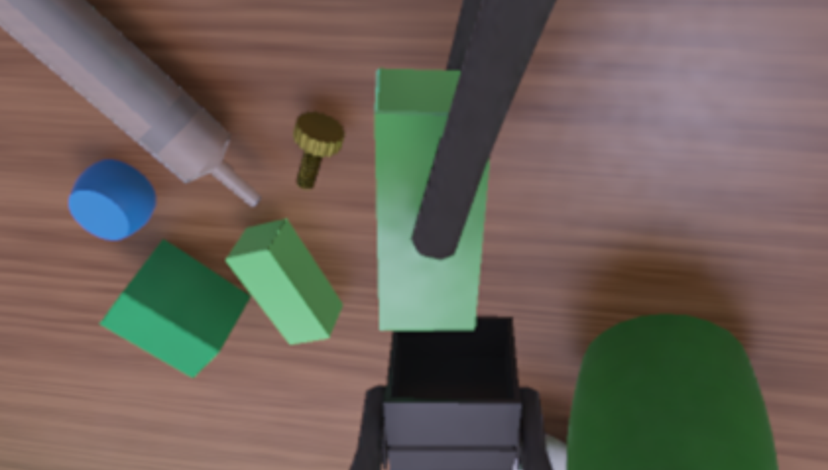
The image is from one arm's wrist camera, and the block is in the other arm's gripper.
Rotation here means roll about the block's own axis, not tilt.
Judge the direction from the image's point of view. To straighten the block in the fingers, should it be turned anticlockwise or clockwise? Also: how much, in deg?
4 degrees clockwise
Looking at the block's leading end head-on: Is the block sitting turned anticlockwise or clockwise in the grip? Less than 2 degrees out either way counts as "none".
clockwise
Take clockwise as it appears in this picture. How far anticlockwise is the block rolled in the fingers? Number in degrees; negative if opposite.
+4
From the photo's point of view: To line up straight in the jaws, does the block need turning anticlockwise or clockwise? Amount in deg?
4 degrees clockwise
